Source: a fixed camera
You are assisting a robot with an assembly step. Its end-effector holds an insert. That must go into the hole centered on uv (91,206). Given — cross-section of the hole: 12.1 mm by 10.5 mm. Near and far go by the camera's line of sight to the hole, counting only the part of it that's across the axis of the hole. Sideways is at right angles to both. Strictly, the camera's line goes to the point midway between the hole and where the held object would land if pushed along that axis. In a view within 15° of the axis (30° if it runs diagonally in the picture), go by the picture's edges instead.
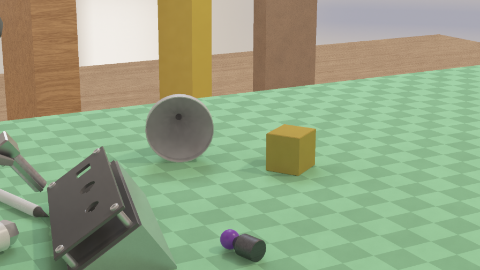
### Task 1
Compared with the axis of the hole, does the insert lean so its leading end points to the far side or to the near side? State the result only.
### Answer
far side
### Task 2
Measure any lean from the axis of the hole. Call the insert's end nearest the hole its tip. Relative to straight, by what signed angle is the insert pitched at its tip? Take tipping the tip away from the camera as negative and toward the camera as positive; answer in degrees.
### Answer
-12.2°
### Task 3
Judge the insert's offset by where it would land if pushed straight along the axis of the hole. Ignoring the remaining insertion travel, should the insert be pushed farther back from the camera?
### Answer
No.
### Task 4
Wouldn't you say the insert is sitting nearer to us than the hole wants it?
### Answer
No
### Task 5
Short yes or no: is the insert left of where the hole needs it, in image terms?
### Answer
Yes
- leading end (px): (40, 186)
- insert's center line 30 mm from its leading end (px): (11, 156)
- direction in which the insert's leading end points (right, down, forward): [0.48, 0.67, 0.56]
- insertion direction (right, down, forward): [0.55, 0.75, 0.37]
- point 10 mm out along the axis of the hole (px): (82, 195)
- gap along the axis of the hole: 25.3 mm
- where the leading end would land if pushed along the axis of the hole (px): (64, 213)
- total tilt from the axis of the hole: 12.4°
